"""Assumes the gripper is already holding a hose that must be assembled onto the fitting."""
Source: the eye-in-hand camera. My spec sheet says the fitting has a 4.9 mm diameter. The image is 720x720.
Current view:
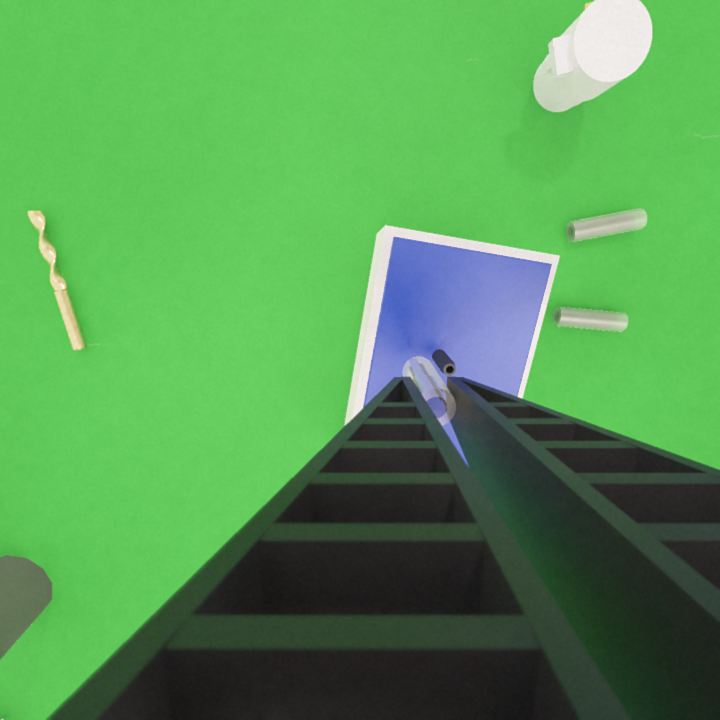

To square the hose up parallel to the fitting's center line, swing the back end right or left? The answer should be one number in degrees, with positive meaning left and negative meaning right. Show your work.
Leading end at [418, 371]
30 mm back along its center line: [434, 404]
If it were straight, that would be at [435, 404]
The difference has a component of 0.7 px left
At about 4.33 px/mm, that's 0.7 / 4.33 = 0.2 mm
Its back end leans asin(0.2 / 30) = 0° that way
Answer: 0
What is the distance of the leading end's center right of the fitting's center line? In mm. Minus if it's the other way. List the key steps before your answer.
Leading end at [418, 371], fitting at [449, 369]
Gap along the axis ≈ 0.8 mm
Pushed straight on, it lands at [417, 370]
Its miss has a component of 32.1 px left
Scale that way ≈ 3.36 px/mm
Offset = 32.1 / 3.36 = 9.6 mm
Answer: -9.6
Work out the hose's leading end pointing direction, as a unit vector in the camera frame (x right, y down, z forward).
[0.00, -0.23, 0.97]
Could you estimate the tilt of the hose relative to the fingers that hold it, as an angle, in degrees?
0°
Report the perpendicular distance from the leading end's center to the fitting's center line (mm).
9.6 mm
